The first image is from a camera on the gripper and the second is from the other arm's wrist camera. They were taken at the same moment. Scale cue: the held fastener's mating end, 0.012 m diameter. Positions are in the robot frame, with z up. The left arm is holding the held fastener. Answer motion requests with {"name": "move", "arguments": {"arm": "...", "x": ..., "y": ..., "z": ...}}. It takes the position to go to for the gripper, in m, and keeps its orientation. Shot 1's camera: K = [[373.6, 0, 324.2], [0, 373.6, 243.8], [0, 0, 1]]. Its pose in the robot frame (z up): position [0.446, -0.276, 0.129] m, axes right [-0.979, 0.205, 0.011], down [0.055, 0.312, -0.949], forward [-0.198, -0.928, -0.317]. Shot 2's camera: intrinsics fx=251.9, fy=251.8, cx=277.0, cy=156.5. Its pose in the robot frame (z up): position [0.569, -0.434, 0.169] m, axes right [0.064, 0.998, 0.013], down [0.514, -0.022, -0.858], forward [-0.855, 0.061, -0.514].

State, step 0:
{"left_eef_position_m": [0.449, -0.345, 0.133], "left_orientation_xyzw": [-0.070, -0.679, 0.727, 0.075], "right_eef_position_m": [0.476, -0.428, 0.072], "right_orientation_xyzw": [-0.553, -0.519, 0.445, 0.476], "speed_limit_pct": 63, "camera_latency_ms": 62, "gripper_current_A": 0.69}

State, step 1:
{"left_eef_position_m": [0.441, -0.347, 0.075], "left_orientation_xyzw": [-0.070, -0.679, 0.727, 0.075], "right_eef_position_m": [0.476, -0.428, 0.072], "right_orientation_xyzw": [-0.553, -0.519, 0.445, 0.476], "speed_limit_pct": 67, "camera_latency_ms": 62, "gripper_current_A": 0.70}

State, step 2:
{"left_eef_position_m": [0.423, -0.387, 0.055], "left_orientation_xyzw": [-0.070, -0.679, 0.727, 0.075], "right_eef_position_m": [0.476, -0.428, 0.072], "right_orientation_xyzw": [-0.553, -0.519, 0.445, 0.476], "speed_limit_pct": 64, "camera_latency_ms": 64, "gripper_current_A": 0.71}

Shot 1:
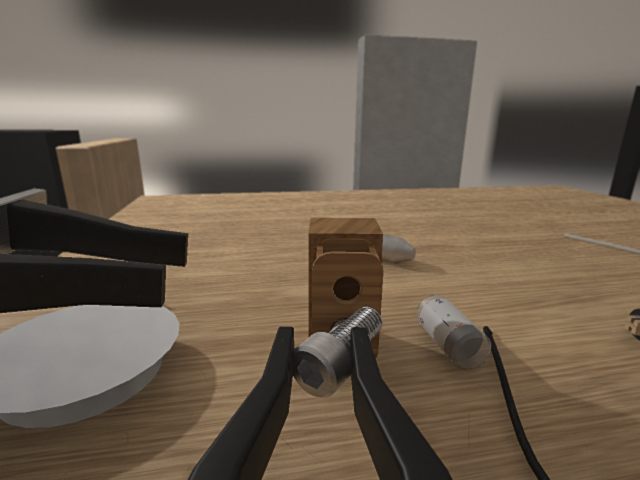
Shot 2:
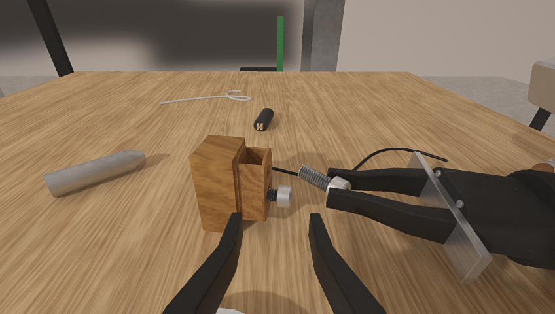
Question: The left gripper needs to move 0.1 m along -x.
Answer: {"name": "move", "arguments": {"arm": "left", "x": 0.323, "y": -0.387, "z": 0.055}}

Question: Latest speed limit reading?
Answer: 64%

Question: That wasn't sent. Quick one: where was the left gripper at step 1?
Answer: [0.441, -0.347, 0.075]
